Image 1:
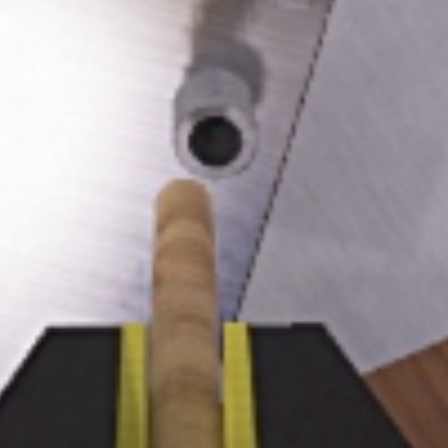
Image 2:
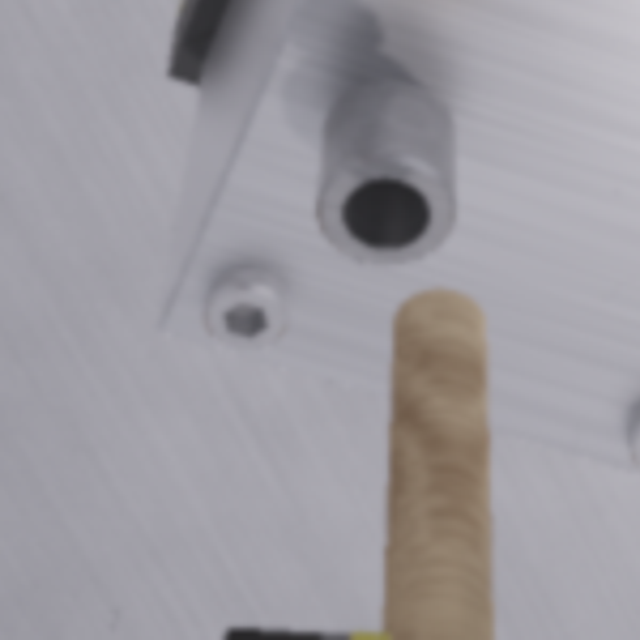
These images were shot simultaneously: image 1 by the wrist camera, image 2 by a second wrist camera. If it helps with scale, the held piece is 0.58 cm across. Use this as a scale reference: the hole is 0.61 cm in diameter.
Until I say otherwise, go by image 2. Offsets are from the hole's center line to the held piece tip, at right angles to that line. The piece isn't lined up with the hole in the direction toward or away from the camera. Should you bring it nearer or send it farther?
Farther

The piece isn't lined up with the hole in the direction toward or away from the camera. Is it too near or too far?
Too near

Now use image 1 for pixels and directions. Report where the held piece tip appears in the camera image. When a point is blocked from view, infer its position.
[183, 201]

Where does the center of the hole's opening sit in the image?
[215, 141]

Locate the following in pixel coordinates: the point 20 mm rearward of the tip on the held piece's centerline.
[184, 324]

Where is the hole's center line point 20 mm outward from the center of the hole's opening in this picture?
[222, 244]

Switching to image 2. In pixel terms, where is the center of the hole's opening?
[386, 214]

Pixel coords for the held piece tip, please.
[439, 318]

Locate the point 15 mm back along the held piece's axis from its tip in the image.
[438, 510]

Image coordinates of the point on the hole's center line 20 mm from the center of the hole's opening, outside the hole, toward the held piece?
[376, 443]

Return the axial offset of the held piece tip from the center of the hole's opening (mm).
10.5

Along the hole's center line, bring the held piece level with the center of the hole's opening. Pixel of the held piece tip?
[440, 205]

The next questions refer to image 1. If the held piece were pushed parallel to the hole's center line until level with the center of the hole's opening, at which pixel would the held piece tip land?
[183, 151]

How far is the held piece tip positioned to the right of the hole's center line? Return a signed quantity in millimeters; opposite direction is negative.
-3.6

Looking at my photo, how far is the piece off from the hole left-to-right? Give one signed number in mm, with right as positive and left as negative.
-3.6 mm
